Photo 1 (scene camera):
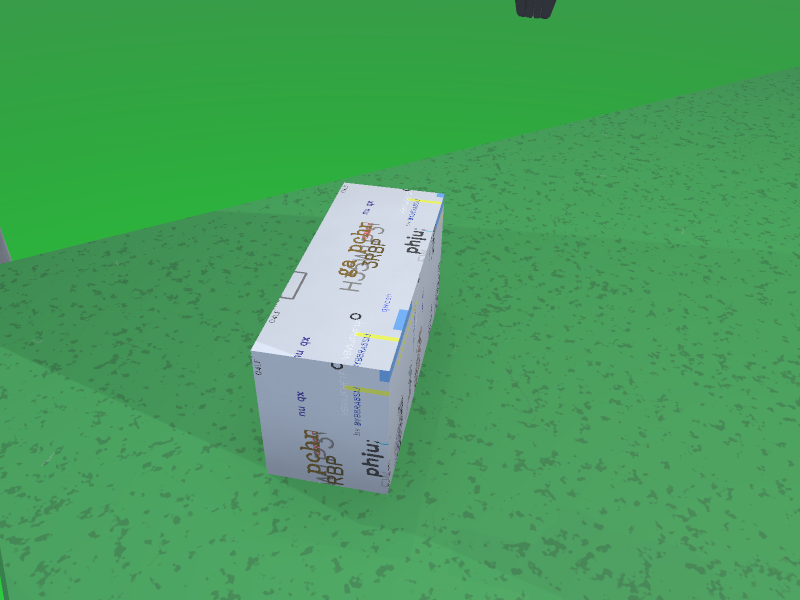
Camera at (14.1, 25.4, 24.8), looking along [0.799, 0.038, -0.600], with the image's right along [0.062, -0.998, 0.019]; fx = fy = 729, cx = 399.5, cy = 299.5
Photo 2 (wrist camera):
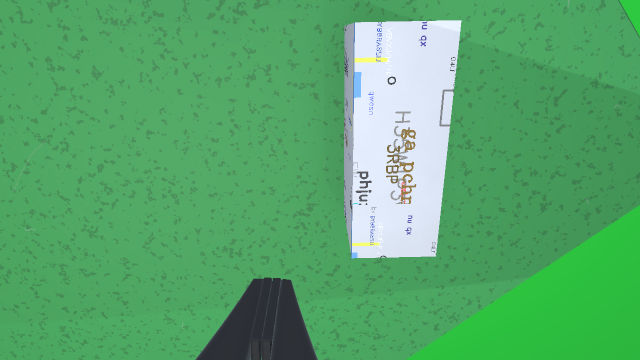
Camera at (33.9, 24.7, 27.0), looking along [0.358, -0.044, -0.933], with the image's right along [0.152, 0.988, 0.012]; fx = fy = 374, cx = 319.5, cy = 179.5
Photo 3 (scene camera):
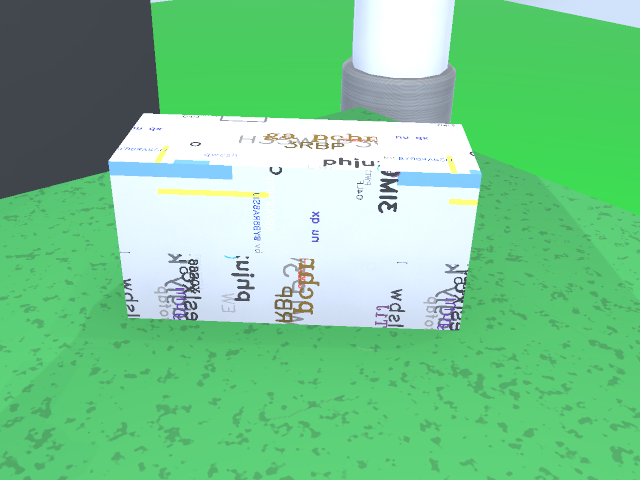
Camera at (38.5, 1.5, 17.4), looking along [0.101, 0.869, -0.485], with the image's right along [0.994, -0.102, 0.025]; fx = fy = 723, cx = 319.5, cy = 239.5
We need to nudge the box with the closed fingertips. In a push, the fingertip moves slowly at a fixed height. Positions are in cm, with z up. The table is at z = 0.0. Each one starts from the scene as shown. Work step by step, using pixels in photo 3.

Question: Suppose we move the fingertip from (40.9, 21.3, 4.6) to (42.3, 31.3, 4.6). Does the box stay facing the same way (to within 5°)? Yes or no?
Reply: Center of mass: (297, 219)
Path: (321, 289) to (328, 166)
Looking along the push, its line passes 1.2 cm right of the center of mass.
Pushing on the right turns it counterclockwise.
Answer: No

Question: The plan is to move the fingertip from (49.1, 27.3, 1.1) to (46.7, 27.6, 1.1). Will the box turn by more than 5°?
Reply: Center of mass: (297, 219)
Path: (492, 275) to (436, 273)
The line of the push goes through the center of mass.
That leaves almost no lever to turn it.
Answer: No

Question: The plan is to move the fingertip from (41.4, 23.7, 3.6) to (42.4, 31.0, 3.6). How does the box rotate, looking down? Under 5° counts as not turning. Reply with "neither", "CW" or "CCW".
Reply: Center of mass: (297, 219)
Path: (325, 275) to (329, 189)
Looking along the push, its line passes 1.3 cm right of the center of mass.
Pushing on the right turns it counterclockwise.
Answer: CCW

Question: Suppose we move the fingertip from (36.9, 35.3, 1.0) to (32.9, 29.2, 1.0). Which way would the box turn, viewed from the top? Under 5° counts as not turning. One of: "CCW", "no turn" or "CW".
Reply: Center of mass: (297, 219)
Path: (213, 203) to (115, 267)
Looking along the push, its line passes 7.0 cm right of the center of mass.
Pushing on the right turns it counterclockwise.
Answer: CCW
